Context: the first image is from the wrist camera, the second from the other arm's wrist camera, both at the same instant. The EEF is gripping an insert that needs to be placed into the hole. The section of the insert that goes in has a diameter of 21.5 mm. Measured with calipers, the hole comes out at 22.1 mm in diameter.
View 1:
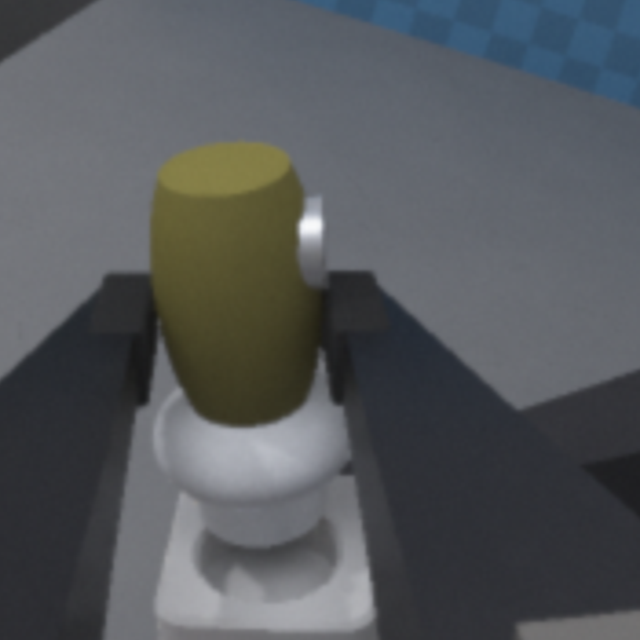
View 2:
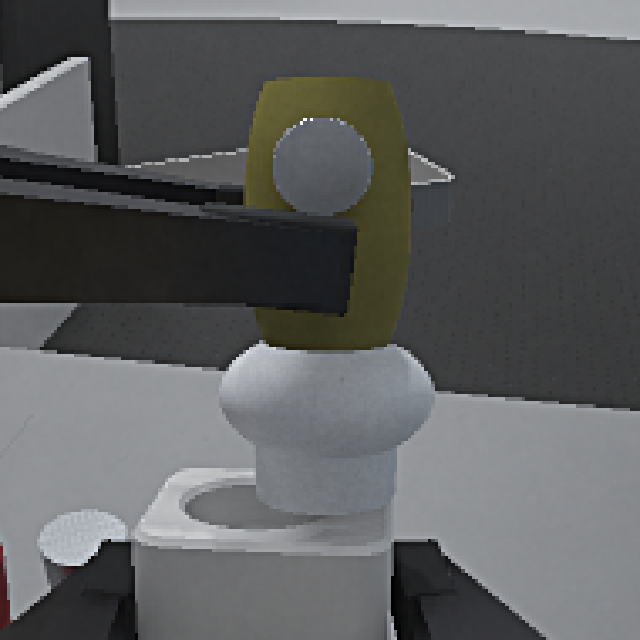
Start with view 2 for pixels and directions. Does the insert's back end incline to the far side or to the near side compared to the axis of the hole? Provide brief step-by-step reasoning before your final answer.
If it were straight, the insert would be seen about 71° from end-on
It's seen about 73° from end-on
Its back end leans 73 - 71 = 2° to the far side, so its tip points to the near side
Answer: Far side
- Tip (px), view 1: (263, 505)
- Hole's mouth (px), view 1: (268, 551)
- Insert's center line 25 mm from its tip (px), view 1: (249, 384)
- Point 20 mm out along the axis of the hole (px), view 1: (263, 454)
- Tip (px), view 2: (325, 495)
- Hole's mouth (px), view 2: (256, 501)
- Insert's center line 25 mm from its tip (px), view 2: (327, 333)
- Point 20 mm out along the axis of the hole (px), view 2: (256, 373)
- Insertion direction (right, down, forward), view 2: [0.00, 0.98, 0.18]
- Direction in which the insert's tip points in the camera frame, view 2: [0.00, 0.99, 0.14]
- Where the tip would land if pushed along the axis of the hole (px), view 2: (325, 500)
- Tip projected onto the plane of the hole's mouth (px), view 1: (263, 509)
